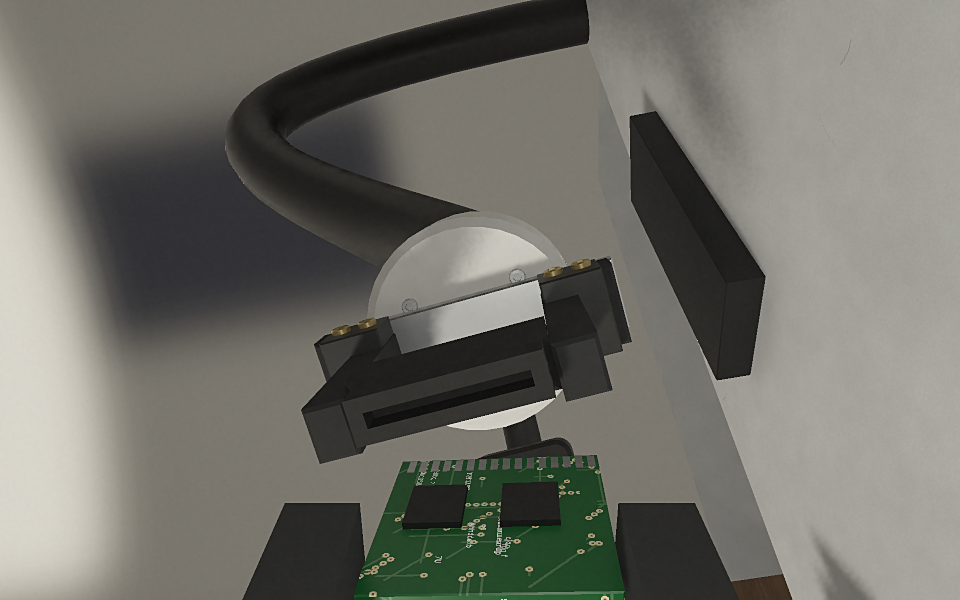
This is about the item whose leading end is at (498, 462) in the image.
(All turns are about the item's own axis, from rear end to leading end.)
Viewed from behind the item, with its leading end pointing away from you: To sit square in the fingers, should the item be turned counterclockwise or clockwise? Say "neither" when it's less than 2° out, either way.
Clockwise
